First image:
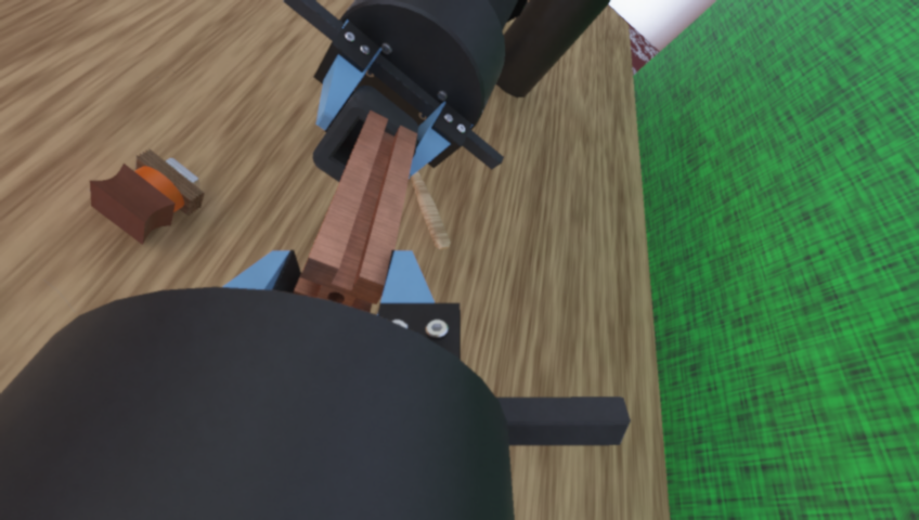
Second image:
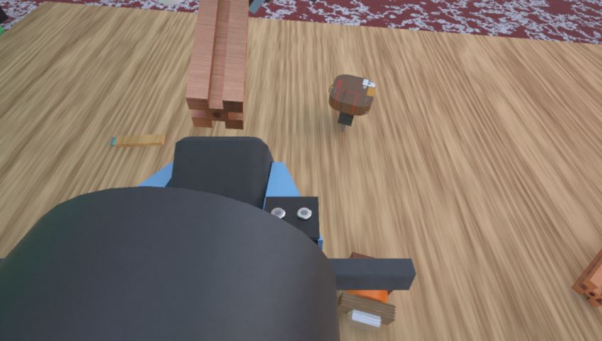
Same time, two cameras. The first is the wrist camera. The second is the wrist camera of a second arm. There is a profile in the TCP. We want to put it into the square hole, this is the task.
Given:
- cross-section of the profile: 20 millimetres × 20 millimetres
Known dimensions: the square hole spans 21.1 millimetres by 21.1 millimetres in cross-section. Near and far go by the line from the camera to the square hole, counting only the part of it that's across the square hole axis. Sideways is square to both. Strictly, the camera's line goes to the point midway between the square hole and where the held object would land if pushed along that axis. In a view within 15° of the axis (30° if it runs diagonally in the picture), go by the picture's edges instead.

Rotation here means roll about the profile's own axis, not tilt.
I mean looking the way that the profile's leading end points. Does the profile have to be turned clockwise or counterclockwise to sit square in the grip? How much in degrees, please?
Counterclockwise, 29°
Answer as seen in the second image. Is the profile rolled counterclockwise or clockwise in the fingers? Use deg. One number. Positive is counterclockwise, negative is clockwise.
+29
